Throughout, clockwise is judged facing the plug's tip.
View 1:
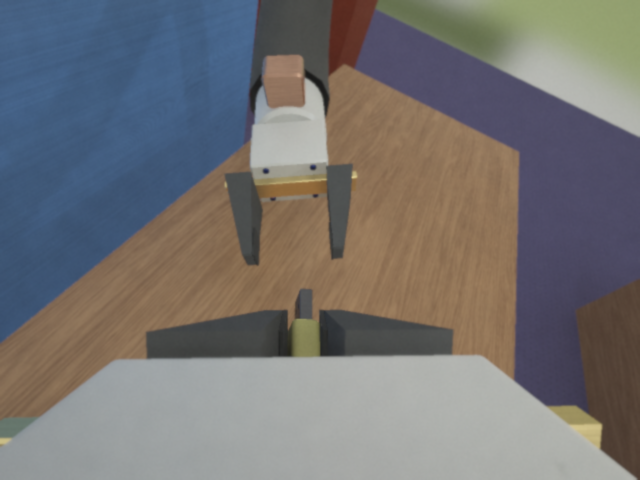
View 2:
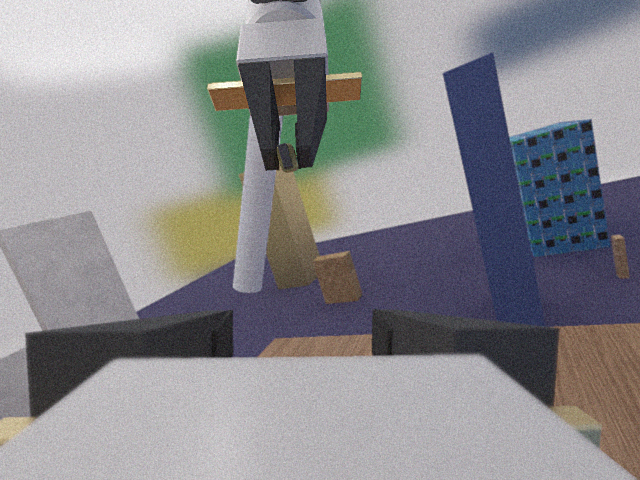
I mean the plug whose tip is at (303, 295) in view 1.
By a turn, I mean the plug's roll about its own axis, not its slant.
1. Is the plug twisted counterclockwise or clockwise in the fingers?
counterclockwise
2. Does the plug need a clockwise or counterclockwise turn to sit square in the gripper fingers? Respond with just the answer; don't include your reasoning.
clockwise
